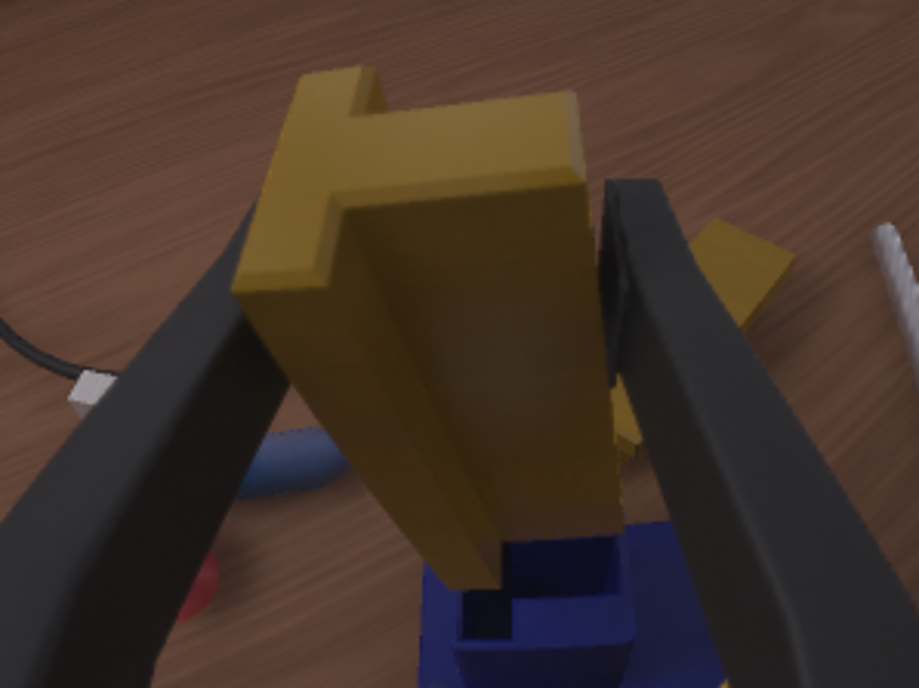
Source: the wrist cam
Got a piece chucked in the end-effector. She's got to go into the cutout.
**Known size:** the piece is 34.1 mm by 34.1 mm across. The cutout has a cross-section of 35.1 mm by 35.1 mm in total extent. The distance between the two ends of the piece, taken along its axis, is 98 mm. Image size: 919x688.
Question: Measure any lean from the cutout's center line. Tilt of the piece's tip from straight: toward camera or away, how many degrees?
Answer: Away, 6°
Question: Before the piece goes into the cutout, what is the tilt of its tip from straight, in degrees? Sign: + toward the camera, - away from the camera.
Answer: -6°
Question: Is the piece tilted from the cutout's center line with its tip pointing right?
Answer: yes
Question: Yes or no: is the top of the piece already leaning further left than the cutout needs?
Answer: yes
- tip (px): (537, 510)
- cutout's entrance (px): (539, 566)
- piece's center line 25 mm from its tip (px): (519, 458)
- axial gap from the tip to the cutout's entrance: 28.8 mm
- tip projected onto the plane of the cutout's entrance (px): (539, 566)
